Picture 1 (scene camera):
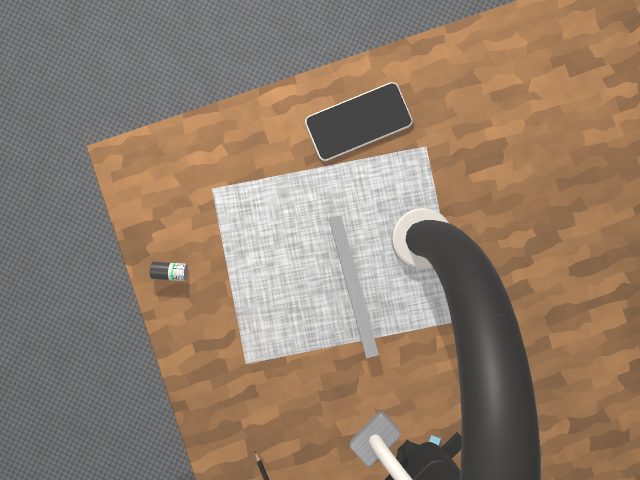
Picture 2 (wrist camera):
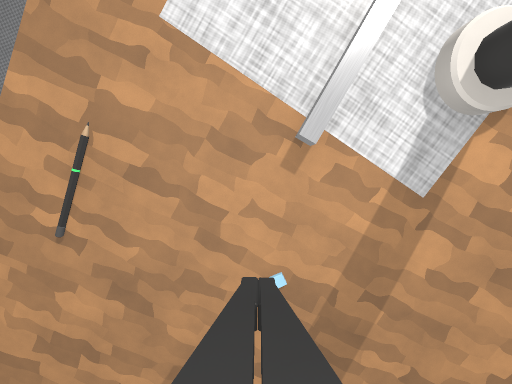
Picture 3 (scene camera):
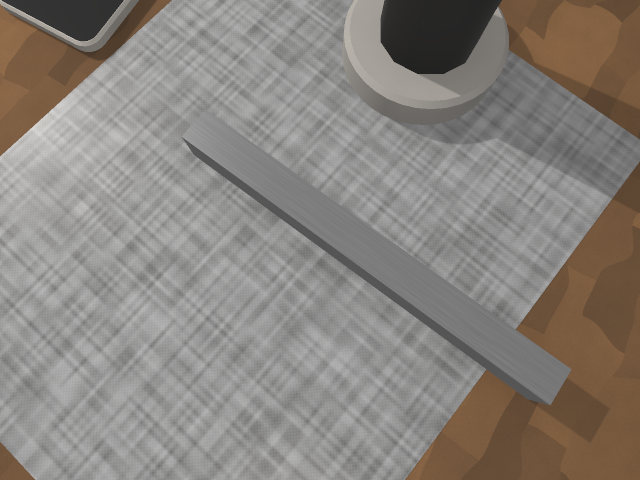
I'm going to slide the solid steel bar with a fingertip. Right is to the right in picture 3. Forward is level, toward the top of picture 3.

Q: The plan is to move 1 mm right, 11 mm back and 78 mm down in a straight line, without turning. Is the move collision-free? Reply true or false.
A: true
